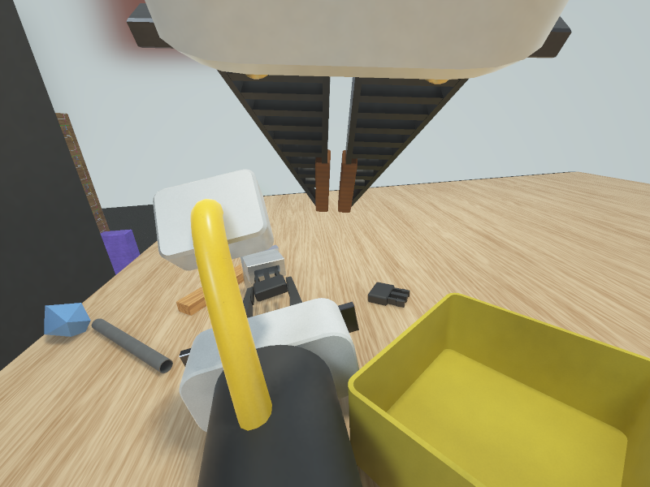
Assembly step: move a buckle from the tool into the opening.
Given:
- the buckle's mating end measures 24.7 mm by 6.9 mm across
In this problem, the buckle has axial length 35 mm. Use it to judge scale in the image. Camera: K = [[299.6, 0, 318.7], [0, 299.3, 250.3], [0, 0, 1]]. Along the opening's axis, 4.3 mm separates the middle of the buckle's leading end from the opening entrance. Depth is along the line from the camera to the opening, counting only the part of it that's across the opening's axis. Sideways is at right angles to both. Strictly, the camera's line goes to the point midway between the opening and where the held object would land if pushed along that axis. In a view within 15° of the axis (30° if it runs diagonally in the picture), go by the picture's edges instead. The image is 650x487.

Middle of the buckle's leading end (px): (266, 275)
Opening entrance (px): (267, 271)
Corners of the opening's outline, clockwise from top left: (253, 270), (279, 264), (280, 271), (255, 277)
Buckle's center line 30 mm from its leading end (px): (270, 289)
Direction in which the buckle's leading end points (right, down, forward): [-0.28, -0.35, 0.89]
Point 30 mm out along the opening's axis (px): (275, 284)
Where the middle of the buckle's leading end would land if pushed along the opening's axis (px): (265, 273)
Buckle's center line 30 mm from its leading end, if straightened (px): (274, 289)

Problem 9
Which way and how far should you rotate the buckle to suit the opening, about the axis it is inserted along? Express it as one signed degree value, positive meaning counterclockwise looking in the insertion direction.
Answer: -8.8°

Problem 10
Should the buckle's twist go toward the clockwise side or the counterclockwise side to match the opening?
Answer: clockwise

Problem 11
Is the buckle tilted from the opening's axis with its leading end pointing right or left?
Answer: Right

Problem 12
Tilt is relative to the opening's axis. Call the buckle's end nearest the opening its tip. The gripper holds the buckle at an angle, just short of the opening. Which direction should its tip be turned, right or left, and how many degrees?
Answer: Left, 6.2 degrees

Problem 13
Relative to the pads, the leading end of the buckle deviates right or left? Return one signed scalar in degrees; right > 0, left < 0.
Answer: -6.6

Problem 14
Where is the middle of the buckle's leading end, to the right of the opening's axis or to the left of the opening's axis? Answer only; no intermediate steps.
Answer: Left

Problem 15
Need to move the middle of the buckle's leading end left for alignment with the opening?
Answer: No

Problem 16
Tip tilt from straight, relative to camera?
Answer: 2.8° away from the camera.

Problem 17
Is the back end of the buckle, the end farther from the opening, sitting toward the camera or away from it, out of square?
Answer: Toward the camera
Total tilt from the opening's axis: 6.8°
